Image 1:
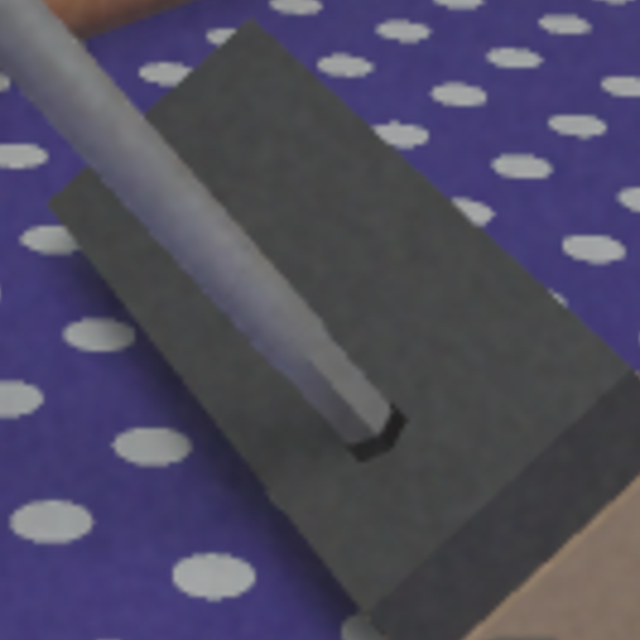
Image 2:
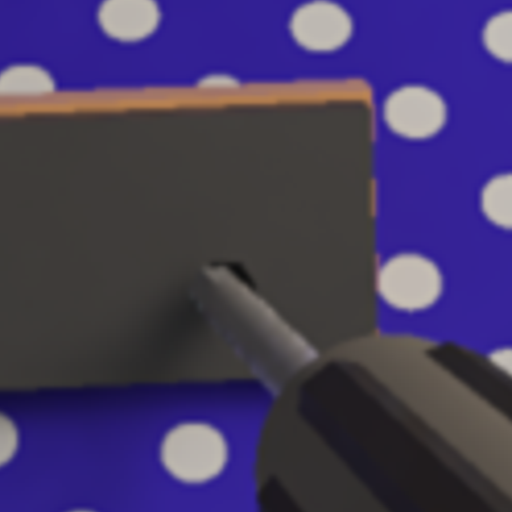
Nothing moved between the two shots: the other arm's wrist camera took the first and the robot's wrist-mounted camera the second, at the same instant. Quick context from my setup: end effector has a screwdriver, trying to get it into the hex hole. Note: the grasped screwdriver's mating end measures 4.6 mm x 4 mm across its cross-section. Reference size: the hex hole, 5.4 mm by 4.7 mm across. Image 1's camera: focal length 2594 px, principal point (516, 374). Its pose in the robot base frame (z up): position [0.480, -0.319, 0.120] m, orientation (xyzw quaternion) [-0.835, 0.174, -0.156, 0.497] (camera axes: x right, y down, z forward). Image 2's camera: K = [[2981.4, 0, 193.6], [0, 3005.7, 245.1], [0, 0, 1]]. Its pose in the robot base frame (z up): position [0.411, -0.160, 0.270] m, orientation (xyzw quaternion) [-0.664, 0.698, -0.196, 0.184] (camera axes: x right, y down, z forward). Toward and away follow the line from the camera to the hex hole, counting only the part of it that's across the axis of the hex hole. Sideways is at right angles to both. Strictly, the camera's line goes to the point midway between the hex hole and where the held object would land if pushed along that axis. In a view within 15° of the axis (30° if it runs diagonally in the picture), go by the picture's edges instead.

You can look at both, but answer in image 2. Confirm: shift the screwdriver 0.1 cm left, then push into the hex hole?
No. That move goes the wrong way. Tilt the screwdriver's rear end 6° left, pivoting on its leading end. Move the screwdriver 0.1 cm right. Then push it straight in.
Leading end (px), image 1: (365, 420)
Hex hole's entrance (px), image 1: (376, 432)
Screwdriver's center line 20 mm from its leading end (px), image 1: (221, 258)
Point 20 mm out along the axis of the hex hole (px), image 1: (214, 262)
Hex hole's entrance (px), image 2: (227, 287)
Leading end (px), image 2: (212, 288)
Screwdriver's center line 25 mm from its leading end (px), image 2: (253, 331)
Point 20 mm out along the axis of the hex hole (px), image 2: (237, 327)
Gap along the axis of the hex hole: 0.0 cm
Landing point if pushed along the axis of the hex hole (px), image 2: (211, 288)
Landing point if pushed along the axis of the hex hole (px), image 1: (368, 423)
